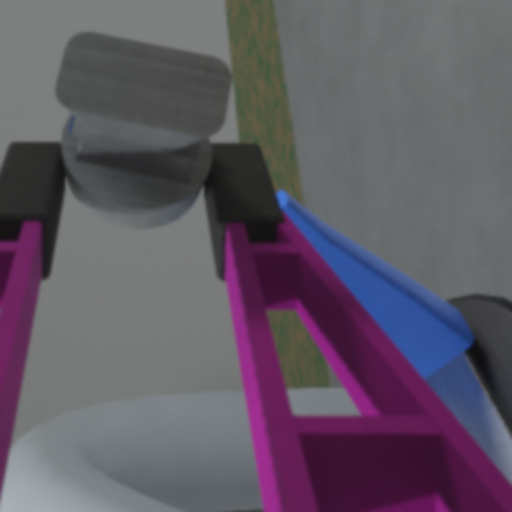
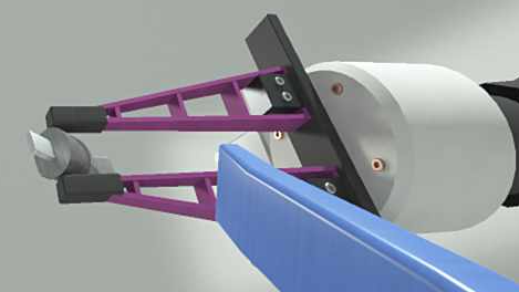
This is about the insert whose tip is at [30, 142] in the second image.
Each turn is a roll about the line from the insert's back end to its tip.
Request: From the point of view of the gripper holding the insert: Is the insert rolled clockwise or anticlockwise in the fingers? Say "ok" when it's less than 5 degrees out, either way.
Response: Clockwise

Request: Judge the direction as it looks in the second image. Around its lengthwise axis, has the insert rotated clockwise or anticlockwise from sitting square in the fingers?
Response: Anticlockwise

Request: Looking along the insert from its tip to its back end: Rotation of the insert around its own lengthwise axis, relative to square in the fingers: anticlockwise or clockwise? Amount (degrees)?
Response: Anticlockwise, 11 degrees

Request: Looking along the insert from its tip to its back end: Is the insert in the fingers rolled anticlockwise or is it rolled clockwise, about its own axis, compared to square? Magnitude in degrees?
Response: Anticlockwise, 11 degrees

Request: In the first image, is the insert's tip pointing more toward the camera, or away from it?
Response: Away
